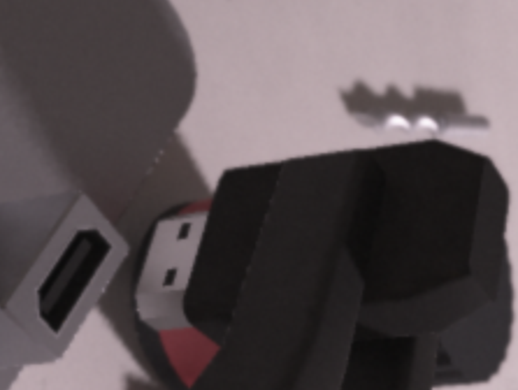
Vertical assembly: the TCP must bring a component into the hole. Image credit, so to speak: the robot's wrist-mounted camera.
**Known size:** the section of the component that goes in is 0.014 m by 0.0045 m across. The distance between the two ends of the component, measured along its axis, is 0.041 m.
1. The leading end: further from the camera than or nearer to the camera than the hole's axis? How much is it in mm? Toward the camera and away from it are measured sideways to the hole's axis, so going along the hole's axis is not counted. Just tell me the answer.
Further, 1.8 mm
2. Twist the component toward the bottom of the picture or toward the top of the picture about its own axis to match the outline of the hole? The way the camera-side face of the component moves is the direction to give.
Up
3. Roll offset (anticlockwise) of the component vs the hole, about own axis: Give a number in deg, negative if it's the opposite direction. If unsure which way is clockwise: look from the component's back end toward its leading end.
13
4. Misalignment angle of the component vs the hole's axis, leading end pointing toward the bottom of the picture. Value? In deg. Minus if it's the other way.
0
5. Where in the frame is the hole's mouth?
[71, 274]
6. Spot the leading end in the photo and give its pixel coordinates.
[158, 268]
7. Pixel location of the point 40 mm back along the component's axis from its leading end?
[478, 229]
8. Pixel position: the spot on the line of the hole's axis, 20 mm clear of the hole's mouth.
[220, 256]
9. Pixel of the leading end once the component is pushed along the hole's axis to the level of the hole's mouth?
[84, 277]
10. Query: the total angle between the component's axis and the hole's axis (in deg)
0°
